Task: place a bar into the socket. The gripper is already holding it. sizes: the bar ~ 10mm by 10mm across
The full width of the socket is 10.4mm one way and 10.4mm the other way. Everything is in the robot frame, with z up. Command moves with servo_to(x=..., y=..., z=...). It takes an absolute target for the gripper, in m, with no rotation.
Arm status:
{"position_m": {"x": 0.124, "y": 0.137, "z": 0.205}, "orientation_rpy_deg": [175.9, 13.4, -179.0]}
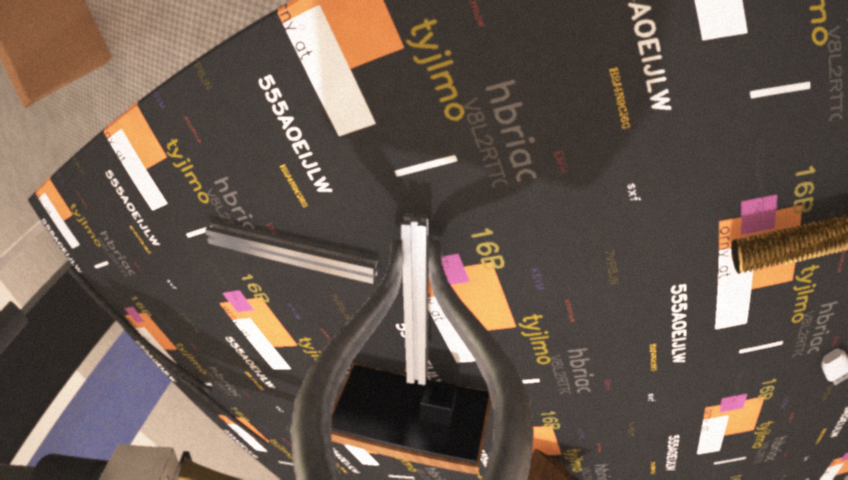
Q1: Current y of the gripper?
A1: 0.137
